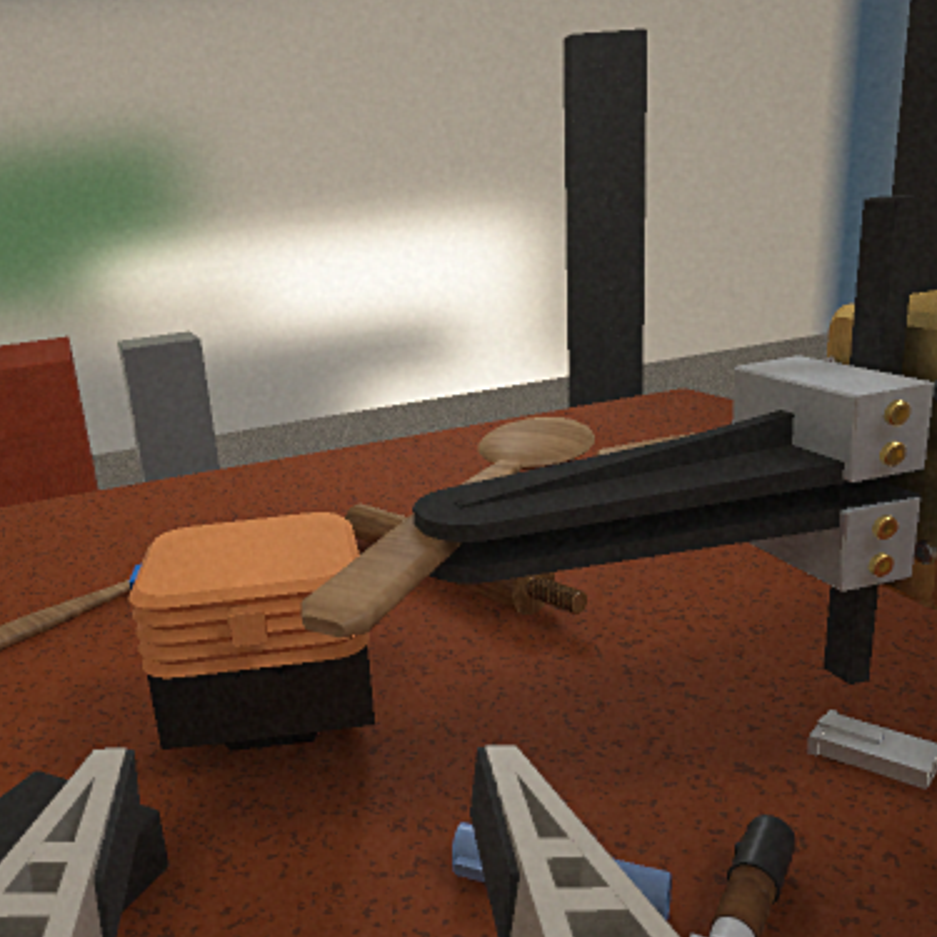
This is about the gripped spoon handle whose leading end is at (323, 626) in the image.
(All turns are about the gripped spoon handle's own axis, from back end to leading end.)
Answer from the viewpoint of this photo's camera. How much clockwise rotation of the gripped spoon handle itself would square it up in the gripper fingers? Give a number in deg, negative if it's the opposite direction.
-4
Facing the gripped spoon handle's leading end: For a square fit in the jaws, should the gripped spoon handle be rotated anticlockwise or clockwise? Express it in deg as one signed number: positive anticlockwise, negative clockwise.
4
